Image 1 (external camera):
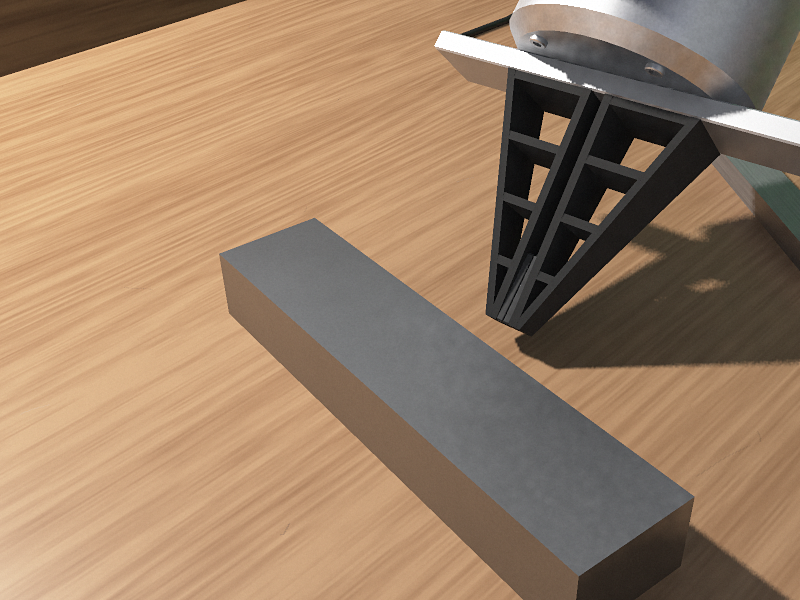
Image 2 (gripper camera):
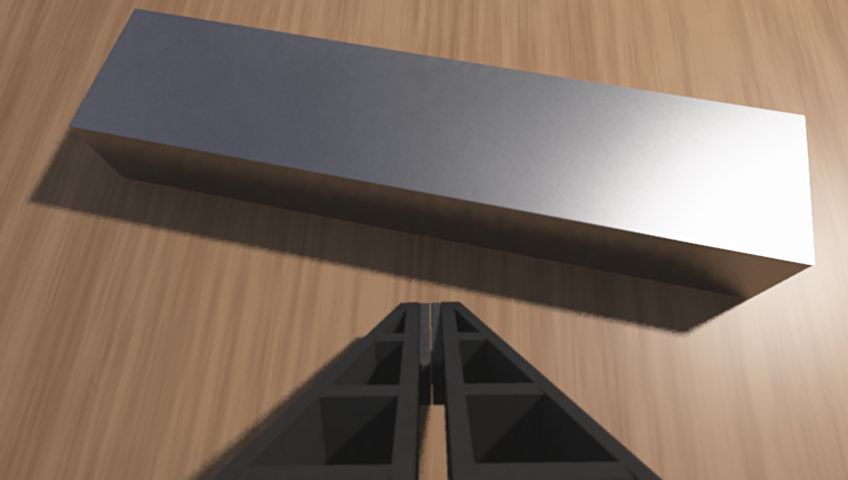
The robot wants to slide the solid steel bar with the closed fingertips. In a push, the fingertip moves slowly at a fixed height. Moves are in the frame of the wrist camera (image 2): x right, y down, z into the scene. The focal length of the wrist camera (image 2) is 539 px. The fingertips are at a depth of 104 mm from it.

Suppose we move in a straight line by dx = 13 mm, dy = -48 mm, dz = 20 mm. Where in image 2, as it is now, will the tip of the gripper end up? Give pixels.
(486, 99)

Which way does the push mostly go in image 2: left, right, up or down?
up

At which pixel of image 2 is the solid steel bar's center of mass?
(433, 149)

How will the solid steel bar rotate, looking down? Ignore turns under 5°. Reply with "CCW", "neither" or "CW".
CCW

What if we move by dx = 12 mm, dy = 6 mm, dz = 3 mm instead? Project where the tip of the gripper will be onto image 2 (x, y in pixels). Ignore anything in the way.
(492, 347)

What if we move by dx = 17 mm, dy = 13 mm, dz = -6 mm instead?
(524, 395)

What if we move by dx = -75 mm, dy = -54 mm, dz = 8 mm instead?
(69, 54)

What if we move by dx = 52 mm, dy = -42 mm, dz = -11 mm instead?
(733, 84)
